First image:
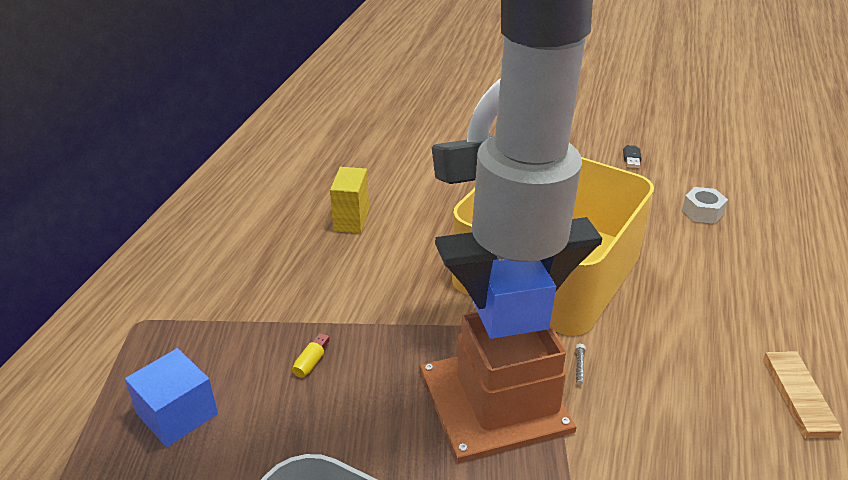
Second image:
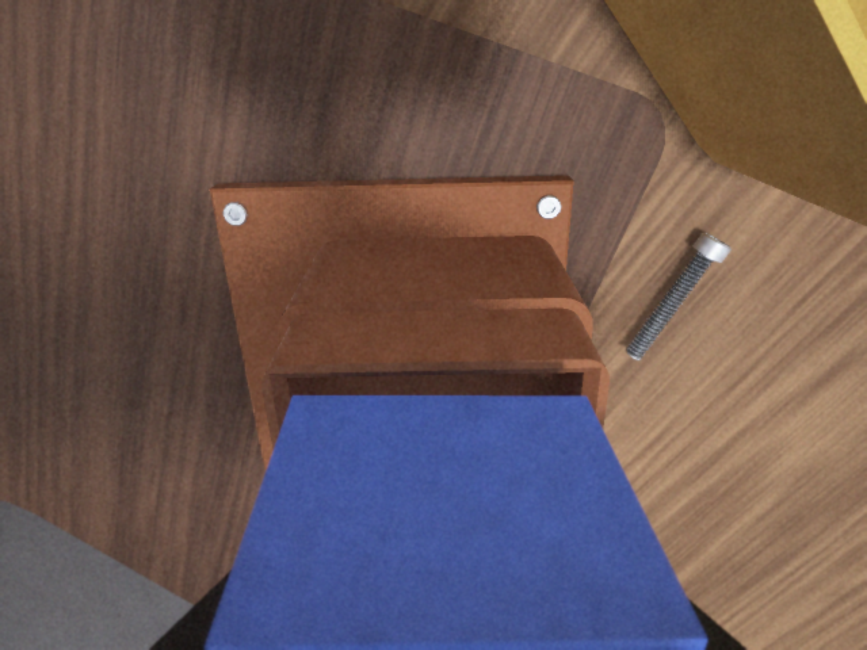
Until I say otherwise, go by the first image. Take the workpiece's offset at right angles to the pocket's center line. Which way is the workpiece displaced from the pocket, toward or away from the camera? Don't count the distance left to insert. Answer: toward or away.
away

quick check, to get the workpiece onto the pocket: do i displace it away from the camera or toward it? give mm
toward the camera, 7.0 mm

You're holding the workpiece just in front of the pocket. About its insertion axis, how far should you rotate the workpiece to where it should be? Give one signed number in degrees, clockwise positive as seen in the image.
-3°

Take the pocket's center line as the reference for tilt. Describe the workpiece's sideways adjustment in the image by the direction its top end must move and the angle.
Left, 2°

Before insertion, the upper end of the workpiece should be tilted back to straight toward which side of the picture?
Left

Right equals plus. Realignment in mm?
3.4 mm

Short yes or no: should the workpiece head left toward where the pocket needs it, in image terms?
No

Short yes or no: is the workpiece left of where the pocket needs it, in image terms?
Yes
